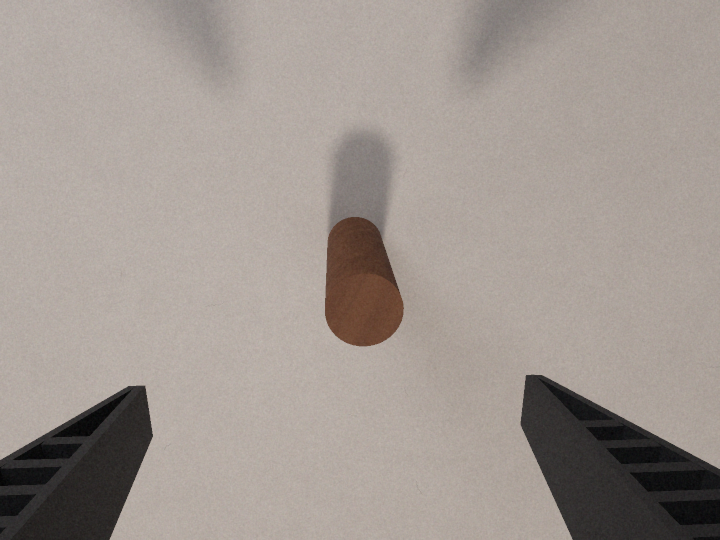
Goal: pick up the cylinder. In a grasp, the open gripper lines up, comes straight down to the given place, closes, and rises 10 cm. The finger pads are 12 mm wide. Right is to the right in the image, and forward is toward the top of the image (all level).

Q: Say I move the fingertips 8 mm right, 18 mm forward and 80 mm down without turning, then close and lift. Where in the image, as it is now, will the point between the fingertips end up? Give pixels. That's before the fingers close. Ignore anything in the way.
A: (359, 231)

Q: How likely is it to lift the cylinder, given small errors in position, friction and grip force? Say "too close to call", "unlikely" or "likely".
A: unlikely
